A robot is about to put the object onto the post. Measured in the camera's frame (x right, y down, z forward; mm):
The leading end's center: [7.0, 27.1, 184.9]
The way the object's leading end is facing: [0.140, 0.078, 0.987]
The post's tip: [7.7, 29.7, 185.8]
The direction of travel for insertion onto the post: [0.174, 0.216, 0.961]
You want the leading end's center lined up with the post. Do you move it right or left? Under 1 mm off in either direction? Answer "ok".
ok
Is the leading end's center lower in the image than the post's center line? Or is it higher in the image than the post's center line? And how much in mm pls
2.3 mm higher
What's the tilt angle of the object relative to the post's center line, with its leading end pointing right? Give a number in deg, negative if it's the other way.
-2
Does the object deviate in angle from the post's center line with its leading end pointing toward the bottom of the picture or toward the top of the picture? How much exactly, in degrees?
8 degrees up
